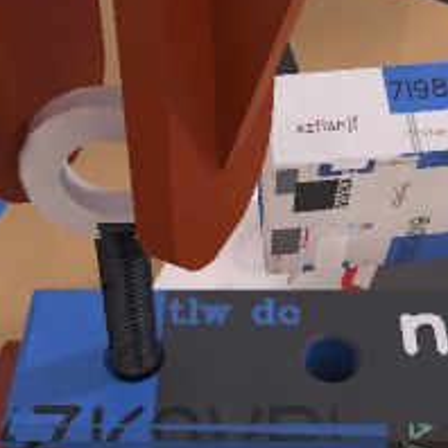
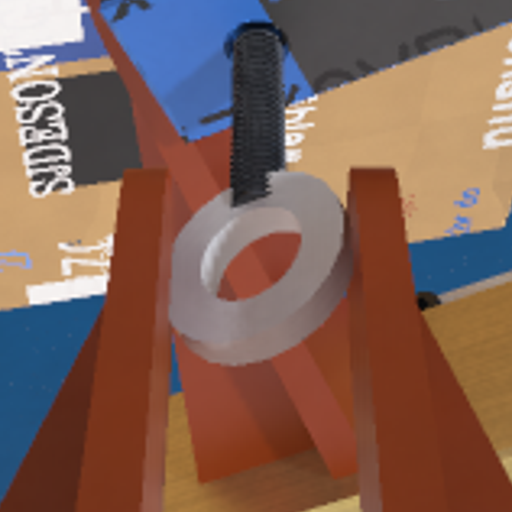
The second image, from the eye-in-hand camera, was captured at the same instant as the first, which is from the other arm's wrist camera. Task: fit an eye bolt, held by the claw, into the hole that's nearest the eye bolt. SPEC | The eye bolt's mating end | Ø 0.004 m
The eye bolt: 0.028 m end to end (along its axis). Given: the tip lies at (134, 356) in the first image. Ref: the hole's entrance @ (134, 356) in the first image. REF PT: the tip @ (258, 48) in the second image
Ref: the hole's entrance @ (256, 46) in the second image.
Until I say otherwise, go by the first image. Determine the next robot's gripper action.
It's lined up and straight, so guide it straight in.

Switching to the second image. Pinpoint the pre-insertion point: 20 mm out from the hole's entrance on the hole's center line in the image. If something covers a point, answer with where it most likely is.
(257, 248)

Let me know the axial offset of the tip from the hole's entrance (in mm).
0 mm

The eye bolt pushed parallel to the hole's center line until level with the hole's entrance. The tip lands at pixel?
(258, 46)

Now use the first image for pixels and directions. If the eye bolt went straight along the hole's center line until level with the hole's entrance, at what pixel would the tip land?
(135, 357)
